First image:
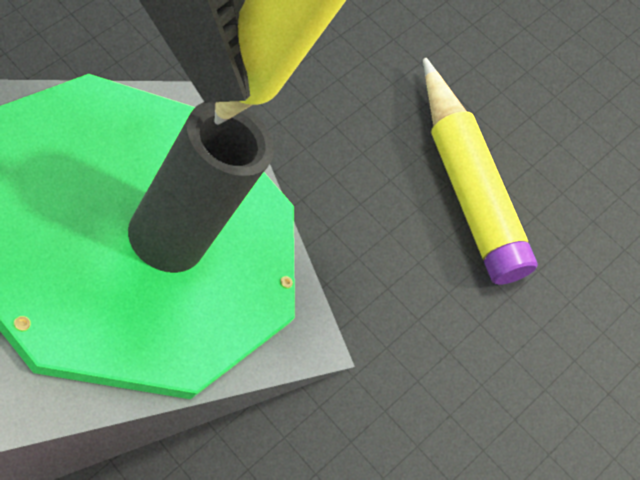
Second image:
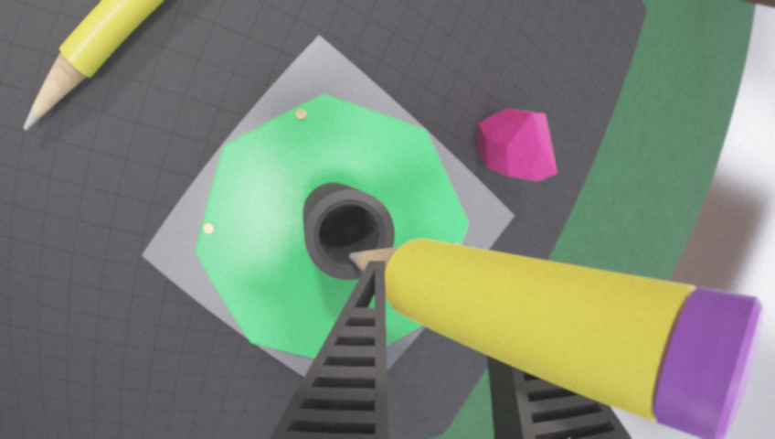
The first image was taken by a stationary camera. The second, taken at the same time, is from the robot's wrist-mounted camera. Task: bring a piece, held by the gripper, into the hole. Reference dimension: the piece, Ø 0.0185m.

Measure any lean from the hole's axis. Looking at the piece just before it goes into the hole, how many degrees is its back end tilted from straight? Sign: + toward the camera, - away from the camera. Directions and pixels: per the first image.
+19°

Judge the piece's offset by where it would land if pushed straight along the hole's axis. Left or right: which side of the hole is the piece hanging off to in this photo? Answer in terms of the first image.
left

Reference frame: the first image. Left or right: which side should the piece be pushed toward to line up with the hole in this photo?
right

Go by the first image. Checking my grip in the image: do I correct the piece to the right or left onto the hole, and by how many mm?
Right, 6 mm
